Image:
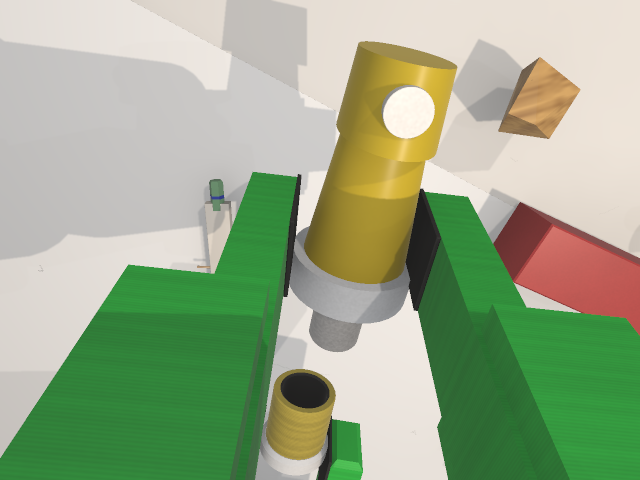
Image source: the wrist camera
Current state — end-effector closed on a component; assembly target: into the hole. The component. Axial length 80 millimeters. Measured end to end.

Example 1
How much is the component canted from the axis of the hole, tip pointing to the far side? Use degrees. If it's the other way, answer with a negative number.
7
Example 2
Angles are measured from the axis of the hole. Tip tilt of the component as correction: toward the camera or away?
As correction, the tip should be tilted 7° toward the camera.
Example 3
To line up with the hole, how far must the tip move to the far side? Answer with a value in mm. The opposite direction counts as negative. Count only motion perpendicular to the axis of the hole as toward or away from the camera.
6.0
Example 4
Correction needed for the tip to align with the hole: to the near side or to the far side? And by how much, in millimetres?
6.0 mm to the far side
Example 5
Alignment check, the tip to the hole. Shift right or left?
left
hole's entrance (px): (305, 389)
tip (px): (332, 334)
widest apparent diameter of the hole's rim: 46 px
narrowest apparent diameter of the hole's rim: 32 px
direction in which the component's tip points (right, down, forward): [-0.18, 0.85, 0.50]
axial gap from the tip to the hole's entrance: 28.1 mm
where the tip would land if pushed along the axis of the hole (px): (316, 405)
